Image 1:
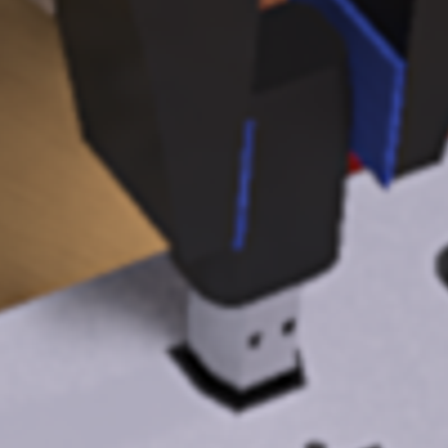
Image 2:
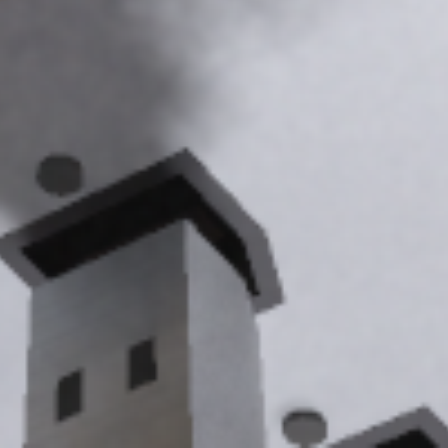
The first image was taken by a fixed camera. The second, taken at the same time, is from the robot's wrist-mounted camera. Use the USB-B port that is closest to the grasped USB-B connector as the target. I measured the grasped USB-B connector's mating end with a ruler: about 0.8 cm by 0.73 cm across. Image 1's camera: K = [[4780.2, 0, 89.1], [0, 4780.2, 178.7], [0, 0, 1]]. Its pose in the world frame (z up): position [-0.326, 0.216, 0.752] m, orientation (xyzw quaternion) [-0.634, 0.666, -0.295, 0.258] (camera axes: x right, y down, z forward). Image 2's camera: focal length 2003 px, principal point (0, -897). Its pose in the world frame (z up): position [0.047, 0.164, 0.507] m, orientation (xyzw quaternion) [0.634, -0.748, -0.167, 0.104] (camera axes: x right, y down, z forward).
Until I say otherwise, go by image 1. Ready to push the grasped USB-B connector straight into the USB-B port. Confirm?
Yes. It's lined up and straight, so push it straight in.
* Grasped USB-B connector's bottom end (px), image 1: (246, 353)
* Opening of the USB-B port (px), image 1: (243, 365)
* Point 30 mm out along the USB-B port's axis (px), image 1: (261, 119)
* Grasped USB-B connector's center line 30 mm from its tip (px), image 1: (265, 106)
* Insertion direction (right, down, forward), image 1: [-0.03, 0.72, 0.69]
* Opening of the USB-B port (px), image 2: (151, 265)
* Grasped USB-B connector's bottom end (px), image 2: (156, 300)
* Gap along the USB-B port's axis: 1.6 mm
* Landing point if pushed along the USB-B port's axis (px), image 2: (155, 265)
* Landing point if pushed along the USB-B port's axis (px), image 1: (245, 365)
